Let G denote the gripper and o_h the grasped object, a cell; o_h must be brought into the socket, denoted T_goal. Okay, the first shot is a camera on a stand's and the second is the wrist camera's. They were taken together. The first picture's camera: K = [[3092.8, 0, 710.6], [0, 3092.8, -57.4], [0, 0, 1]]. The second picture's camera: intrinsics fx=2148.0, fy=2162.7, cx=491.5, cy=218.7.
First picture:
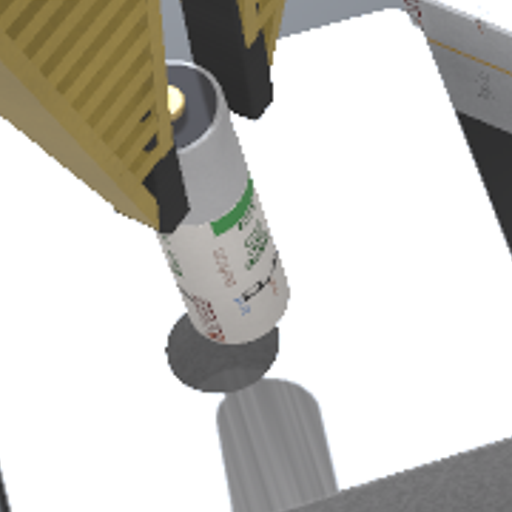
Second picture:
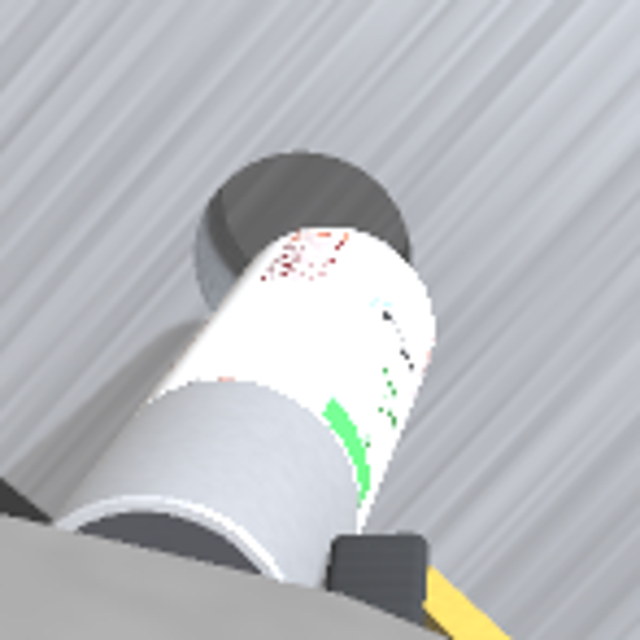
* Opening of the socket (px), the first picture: [223, 344]
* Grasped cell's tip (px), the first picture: [239, 299]
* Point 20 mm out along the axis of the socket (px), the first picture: [204, 263]
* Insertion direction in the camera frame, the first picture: [0.00, 0.65, 0.76]
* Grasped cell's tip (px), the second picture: [332, 325]
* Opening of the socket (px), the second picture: [302, 258]
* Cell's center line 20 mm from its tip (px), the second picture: [276, 423]
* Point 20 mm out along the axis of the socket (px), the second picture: [278, 343]
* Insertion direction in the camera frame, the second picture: [-0.01, -0.25, 0.97]
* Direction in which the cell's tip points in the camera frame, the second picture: [0.10, -0.25, 0.96]
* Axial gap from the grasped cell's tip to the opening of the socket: 9.4 mm
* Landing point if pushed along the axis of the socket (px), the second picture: [340, 287]
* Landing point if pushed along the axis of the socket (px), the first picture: [247, 336]

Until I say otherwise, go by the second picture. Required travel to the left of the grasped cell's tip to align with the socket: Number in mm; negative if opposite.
3.2

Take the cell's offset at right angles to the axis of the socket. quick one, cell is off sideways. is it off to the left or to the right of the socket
to the right

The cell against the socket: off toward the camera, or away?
away

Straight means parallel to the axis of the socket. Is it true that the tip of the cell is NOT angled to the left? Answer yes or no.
yes

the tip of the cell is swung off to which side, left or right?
right

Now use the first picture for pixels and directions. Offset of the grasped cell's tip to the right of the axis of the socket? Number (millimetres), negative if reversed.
3.5

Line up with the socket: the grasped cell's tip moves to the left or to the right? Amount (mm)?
3.5 mm left

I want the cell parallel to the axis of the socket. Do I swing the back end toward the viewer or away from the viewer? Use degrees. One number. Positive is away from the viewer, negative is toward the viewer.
4

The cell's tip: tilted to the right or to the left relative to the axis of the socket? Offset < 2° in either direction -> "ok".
Right
